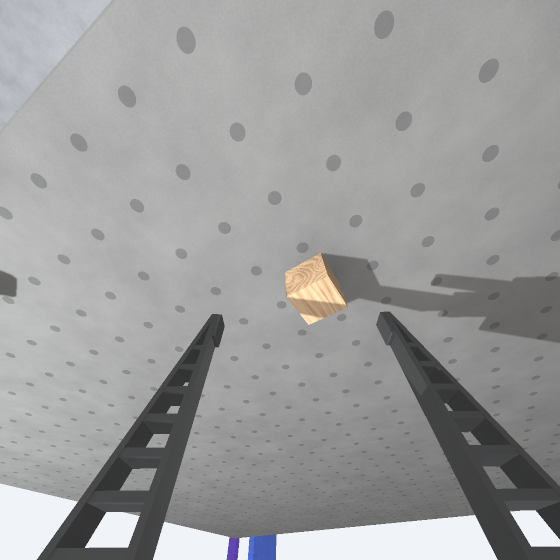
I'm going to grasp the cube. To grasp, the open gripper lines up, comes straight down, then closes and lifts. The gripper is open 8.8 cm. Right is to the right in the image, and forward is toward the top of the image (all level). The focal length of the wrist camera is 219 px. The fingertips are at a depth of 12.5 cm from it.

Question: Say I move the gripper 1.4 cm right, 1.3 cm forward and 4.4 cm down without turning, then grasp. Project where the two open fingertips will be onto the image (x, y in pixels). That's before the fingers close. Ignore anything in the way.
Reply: (254, 262) and (379, 260)

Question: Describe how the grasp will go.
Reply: A finger catches its edge, and pushes it aside.

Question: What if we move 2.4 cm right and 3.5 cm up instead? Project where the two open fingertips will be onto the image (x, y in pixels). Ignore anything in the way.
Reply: (260, 377) and (461, 374)

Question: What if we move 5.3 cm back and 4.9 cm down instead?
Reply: (243, 323) and (342, 322)

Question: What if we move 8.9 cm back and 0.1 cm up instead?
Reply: (239, 401) and (350, 400)

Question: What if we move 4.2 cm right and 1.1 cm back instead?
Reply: (295, 333) and (442, 331)
